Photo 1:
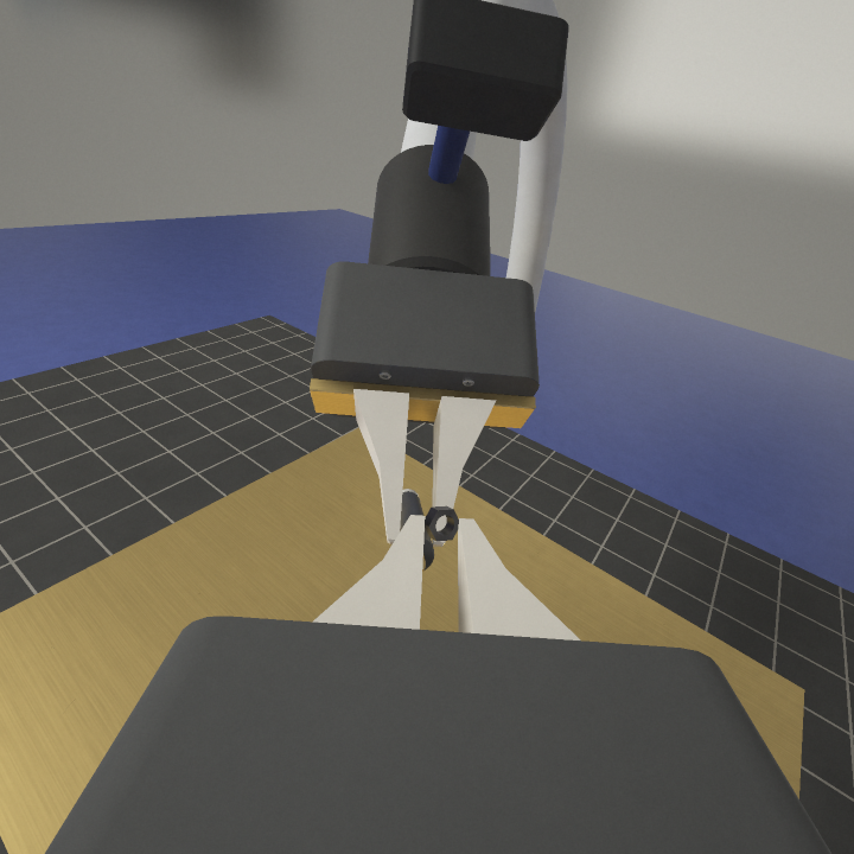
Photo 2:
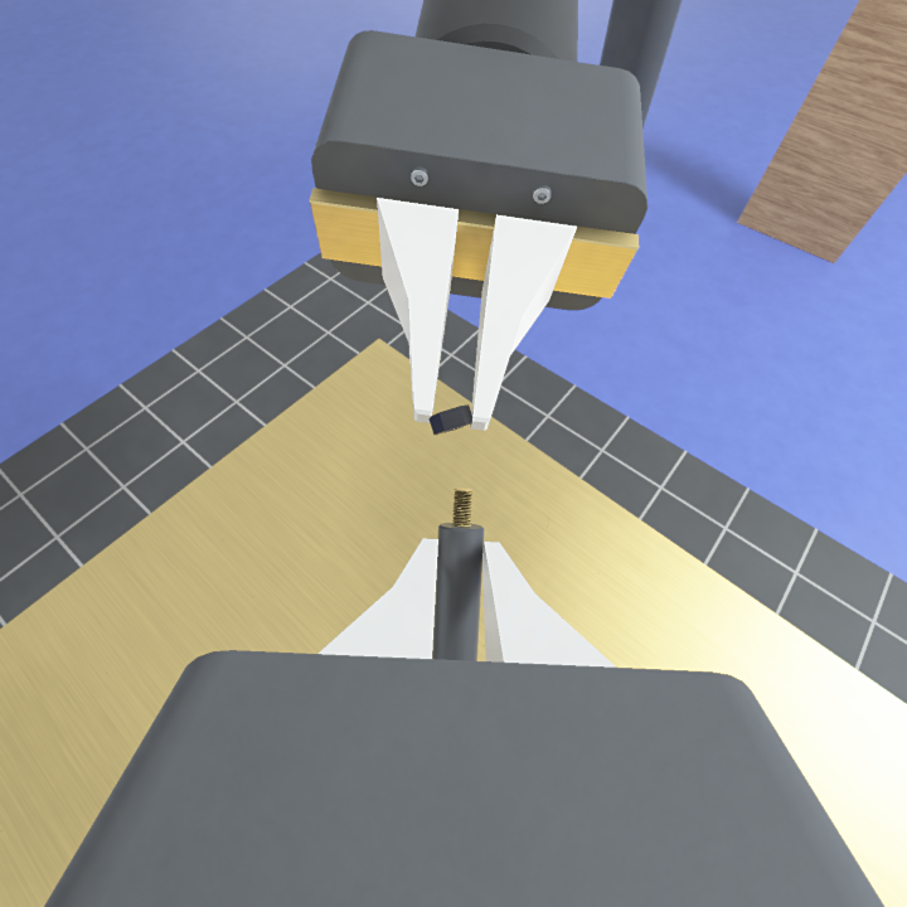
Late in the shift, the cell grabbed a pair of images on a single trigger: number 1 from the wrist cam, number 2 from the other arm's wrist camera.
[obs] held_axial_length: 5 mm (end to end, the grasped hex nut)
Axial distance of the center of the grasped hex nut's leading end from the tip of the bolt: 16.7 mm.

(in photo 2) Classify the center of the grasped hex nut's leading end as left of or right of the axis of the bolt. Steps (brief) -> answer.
Leading end at (454, 429), bolt at (463, 488)
Gap along the axis ≈ 16.7 mm
Pushed straight on, it lands at (451, 493)
Its miss has a component of 12.0 px left
Scale that way ≈ 3.57 px/mm
Offset = 12.0 / 3.57 = 3.4 mm
Answer: left
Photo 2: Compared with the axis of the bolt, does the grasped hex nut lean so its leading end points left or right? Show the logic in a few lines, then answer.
Leading end at (454, 429)
10 mm back along its center line: (442, 392)
If it were straight, that would be at (456, 391)
The difference has a component of 13.4 px left
At about 3.84 px/mm, that's 13.4 / 3.84 = 3.5 mm
Its rear end leans asin(3.5 / 10) = 20° that way, so its leading end points right
Answer: right
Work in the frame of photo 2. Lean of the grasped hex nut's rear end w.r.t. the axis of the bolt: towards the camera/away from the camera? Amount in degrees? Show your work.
If it were straight, the grasped hex nut would be seen about 93° from end-on
It's seen about 92° from end-on
Its rear end leans 93 - 92 = 1° towards the camera, so its leading end points away from the camera
Answer: towards, 1°
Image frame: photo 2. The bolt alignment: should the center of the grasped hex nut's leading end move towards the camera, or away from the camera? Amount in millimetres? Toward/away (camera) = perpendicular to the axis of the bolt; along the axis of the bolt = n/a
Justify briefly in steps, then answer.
Photo 2: leading end at (454, 429), bolt at (463, 488)
Photo 1: leading end at (437, 521), bolt at (417, 564)
Let g be the gap along the axis, d the offset away from photo 2's camera, and s the offset to the right in photo 2
s ≈ -3.4 mm
In photo 2 it looks 15.3 mm out along the axis: 1.0 g + 0.07 d = 15.3
In photo 1 it looks -12.0 mm out along the axis: 0.33 g + 0.91 d - 0.25 s = -12.0
Solving: g = 16.7 mm, d = -20.2 mm
Answer: away, 20.2 mm
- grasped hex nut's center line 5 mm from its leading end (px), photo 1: (445, 525)
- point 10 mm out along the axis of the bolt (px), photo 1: (419, 575)
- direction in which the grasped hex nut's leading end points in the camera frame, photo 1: [-0.42, -0.06, 0.91]
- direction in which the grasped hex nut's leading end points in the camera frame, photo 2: [0.30, 0.95, 0.02]
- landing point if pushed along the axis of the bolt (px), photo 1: (433, 509)
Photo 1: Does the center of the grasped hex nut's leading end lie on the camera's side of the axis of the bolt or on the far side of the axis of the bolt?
camera's side
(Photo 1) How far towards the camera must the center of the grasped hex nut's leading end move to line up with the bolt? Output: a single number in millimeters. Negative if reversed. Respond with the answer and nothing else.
-17.6
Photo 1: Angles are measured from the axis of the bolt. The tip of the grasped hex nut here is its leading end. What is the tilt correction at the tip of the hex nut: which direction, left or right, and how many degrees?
Right, 20°
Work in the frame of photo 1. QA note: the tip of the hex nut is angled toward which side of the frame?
Left
